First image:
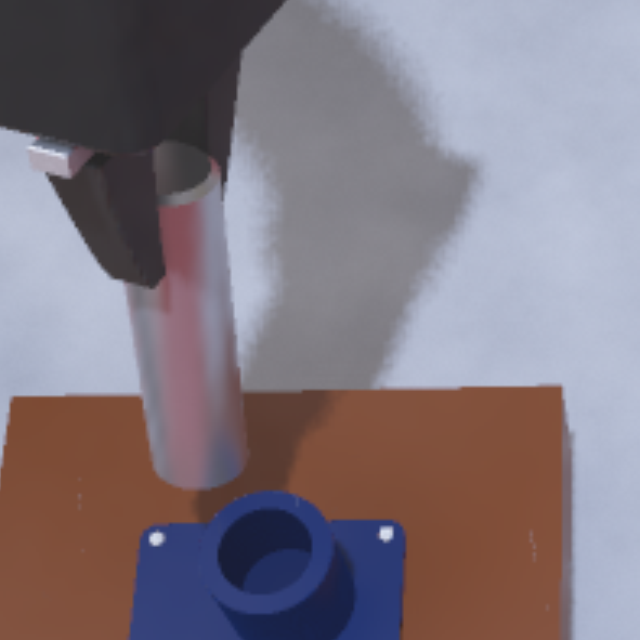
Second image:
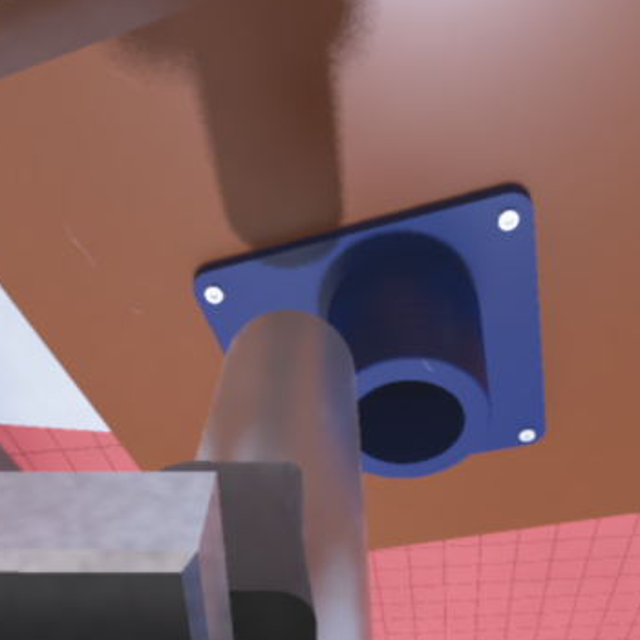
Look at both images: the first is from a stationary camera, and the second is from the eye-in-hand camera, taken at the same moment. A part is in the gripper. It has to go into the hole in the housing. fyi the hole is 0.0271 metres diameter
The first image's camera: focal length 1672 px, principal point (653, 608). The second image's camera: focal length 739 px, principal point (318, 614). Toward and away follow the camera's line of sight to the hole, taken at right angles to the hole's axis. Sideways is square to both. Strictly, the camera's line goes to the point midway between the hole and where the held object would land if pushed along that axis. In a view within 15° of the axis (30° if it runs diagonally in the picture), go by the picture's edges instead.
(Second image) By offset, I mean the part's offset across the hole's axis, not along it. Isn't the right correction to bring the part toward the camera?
No
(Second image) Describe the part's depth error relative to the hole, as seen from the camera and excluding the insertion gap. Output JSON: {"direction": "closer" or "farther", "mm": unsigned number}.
{"direction": "closer", "mm": 19.9}
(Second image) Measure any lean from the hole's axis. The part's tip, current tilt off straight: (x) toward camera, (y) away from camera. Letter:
y
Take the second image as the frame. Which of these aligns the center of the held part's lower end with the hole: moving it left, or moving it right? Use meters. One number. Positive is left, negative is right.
-0.0256
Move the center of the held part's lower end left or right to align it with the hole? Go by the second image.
Right
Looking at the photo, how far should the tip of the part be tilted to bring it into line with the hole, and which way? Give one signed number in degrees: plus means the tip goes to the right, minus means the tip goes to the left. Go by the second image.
2°
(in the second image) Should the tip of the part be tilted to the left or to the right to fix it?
The tip should be tilted to the right.
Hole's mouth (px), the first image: (265, 551)
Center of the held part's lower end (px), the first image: (200, 462)
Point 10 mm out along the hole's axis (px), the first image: (256, 536)
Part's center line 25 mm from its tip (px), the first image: (192, 396)
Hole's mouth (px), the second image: (405, 425)
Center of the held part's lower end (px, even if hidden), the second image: (289, 373)
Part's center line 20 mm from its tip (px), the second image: (285, 415)
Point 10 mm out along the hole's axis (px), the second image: (406, 457)
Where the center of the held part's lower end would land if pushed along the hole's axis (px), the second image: (291, 355)
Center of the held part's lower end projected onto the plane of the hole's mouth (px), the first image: (205, 470)
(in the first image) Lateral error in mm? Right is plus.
-3.3 mm
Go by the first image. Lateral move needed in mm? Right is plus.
3.3 mm
